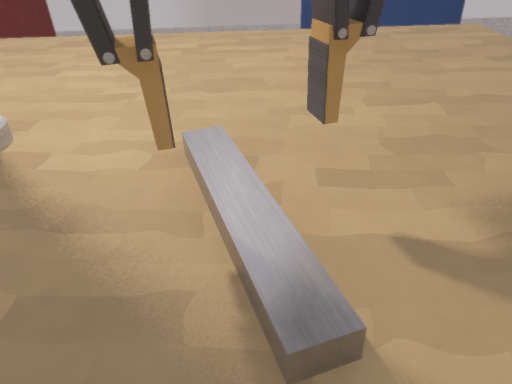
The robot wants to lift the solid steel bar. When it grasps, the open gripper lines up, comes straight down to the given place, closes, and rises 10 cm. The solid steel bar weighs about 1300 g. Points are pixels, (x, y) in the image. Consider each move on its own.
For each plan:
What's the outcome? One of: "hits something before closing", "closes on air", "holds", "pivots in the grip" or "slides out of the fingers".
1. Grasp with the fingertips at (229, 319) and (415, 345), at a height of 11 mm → pivots in the grip
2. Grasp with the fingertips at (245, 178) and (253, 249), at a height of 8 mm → hits something before closing
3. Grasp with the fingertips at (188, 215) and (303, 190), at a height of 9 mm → holds
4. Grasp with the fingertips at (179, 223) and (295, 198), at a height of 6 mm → holds
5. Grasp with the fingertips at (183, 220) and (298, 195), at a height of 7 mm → holds
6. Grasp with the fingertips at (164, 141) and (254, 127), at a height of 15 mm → pivots in the grip
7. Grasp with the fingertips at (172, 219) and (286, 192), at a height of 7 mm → holds
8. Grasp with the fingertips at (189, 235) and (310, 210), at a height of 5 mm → holds
